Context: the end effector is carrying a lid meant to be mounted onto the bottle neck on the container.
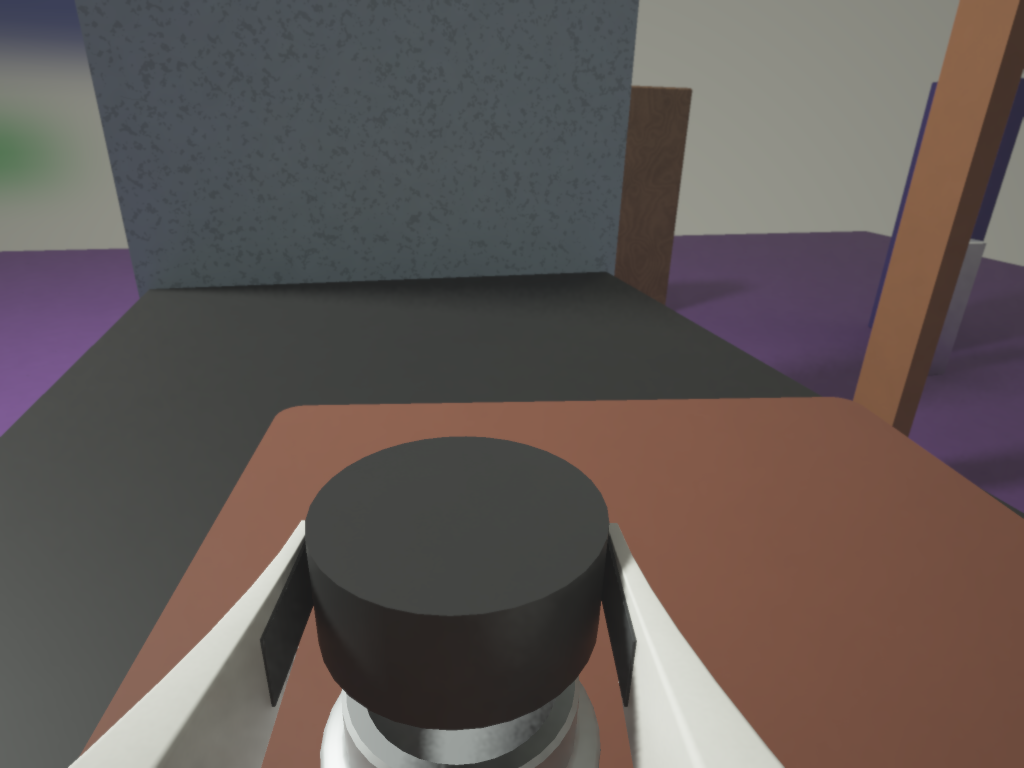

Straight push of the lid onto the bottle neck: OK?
Yes. It's lined up and straight, so slide it straight on.
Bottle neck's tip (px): (462, 672)
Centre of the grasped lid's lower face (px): (460, 607)
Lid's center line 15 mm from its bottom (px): (460, 549)
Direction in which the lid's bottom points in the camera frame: [-0.03, 0.92, 0.40]
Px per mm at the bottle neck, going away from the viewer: 3.7
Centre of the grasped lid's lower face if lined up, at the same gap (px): (461, 607)
